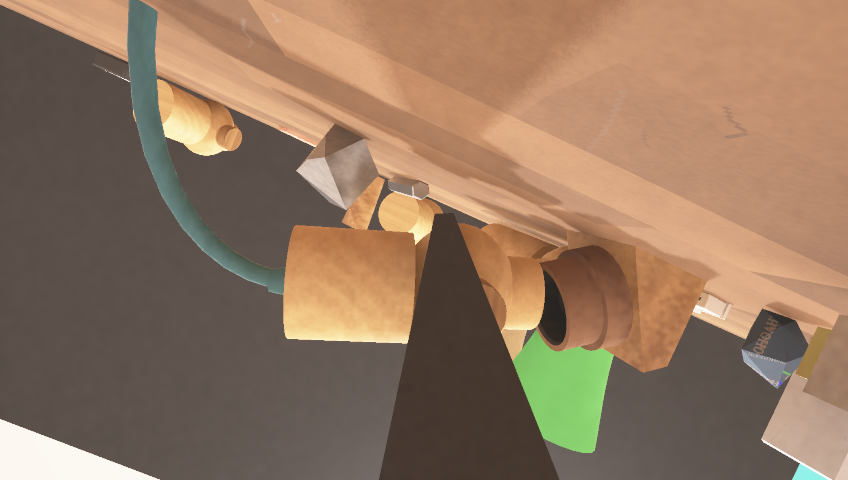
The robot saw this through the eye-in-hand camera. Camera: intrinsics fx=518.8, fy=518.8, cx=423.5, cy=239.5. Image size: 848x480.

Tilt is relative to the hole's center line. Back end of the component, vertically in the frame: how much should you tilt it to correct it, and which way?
15°, down
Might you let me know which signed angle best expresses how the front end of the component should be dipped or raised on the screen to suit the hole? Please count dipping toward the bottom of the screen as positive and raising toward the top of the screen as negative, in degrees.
-15°
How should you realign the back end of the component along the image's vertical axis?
Tilt it down
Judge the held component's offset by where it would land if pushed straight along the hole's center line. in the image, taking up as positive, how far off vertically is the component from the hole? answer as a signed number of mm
+4.5 mm
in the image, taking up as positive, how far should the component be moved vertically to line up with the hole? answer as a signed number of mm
-4.5 mm
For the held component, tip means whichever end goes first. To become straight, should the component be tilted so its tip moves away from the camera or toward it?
It should be tilted so its tip moves away from the camera.
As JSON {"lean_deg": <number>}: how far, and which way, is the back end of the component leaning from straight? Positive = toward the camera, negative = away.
{"lean_deg": -3}
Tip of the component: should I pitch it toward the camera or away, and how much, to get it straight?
Away, 3°
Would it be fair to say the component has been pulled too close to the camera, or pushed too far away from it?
pulled
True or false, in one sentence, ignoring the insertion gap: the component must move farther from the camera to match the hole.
True, it must move farther from the camera.
